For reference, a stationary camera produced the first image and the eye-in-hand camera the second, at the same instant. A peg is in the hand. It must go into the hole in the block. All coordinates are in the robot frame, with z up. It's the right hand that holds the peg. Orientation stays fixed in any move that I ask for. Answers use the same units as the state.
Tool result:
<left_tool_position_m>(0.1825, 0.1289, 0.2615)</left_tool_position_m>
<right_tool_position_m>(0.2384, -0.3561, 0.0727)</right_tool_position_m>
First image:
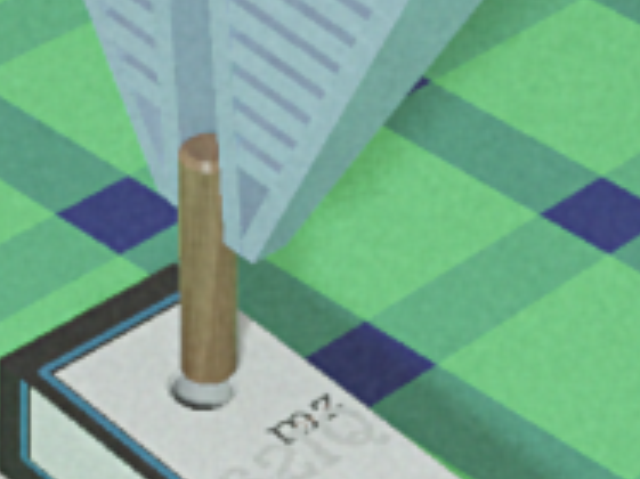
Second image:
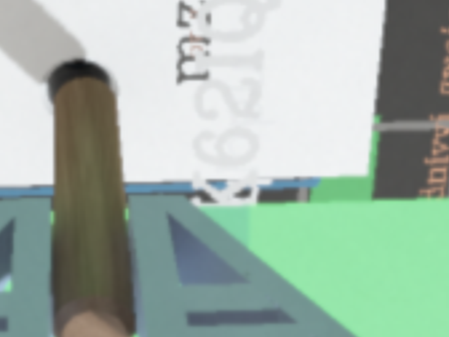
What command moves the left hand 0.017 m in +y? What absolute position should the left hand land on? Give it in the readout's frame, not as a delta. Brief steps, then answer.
Now at (0.1825, 0.1289, 0.2615)
Move by (0.0000, 0.0170, 0.0000)
x: 0.1825 + 0.0000 = 0.1825
y: 0.1289 + 0.0170 = 0.1459
z: 0.2615 + 0.0000 = 0.2615
Final answer: (0.1825, 0.1459, 0.2615)
